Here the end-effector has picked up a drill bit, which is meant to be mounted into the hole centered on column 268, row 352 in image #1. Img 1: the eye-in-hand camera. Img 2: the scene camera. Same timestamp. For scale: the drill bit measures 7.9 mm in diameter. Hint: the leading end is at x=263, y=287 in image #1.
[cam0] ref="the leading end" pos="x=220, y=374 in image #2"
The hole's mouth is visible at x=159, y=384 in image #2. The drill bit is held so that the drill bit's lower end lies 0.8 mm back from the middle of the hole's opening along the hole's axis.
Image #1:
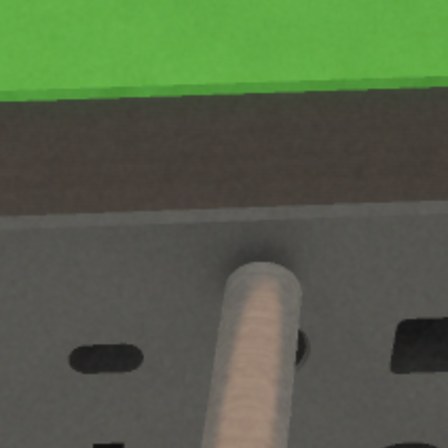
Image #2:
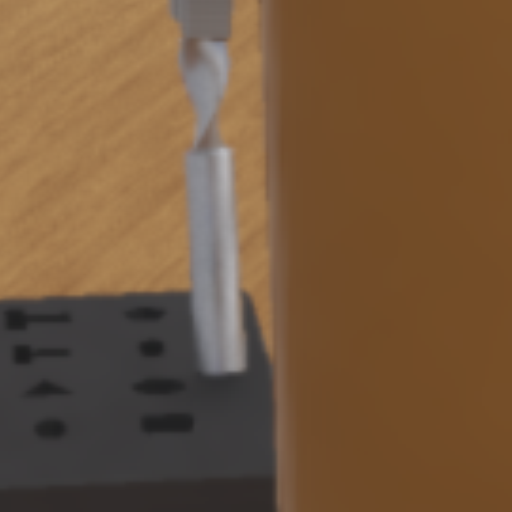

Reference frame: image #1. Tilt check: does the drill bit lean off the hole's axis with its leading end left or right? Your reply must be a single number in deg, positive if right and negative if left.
11
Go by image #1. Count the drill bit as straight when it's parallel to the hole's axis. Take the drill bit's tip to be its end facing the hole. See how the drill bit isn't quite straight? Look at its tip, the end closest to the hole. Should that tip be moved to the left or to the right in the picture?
Left
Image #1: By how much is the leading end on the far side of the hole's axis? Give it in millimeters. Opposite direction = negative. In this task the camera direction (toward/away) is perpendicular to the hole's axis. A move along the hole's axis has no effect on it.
-9.8
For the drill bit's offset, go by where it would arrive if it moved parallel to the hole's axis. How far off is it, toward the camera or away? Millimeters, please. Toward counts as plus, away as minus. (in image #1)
+9.8 mm
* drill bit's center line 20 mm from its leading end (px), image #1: x=246, y=424
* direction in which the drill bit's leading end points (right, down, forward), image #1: [0.14, -0.76, 0.64]
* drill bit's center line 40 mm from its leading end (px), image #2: x=206, y=118
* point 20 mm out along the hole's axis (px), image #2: x=155, y=260
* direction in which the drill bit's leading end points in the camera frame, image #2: [0.05, 1.00, -0.07]
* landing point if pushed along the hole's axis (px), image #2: x=221, y=379
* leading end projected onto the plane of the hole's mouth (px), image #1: x=263, y=282
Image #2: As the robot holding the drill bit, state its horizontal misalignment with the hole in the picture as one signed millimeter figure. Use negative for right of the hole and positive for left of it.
-9.7 mm
